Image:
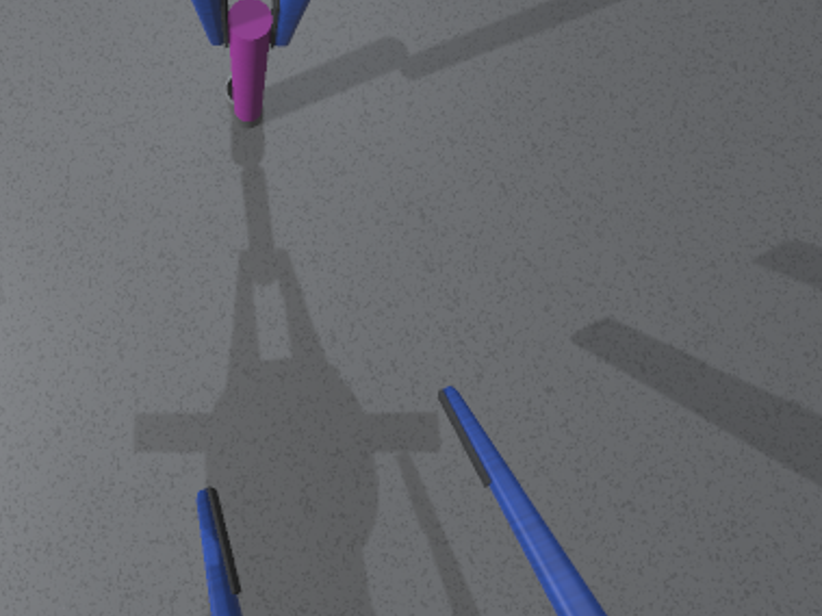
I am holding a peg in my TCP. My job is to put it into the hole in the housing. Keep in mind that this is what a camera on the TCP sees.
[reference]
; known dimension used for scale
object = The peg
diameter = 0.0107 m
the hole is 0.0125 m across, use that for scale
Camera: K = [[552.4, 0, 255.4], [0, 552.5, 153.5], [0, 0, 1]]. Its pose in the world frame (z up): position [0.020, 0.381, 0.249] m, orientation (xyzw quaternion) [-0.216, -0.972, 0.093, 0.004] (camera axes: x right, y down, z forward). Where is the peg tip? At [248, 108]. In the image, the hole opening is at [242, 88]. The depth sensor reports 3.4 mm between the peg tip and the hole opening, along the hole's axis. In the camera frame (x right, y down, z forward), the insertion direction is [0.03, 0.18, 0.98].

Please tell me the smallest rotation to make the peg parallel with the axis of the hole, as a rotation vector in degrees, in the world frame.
[2, 3, 0]
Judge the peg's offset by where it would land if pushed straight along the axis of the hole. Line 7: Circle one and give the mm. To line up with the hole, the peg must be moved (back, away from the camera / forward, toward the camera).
Back, away from the camera, 9.5 mm
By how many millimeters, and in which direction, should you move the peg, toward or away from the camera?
9.5 mm away from the camera
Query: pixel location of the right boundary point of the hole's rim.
[257, 85]
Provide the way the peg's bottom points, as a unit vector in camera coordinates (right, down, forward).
[-0.02, 0.18, 0.98]
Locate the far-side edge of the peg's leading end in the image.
[245, 95]
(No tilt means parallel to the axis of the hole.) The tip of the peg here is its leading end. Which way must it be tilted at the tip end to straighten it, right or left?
right
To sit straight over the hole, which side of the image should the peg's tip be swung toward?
Right
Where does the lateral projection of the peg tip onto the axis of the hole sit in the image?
[241, 85]
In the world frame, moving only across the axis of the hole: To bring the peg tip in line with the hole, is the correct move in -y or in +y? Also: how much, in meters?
-y, 0.0094 m
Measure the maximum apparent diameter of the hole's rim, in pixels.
31 px
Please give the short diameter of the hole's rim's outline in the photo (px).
30 px
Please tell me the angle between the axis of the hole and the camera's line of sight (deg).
18°
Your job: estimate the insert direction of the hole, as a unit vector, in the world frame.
[0.00, 0.00, -1.00]
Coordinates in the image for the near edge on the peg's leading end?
[250, 121]
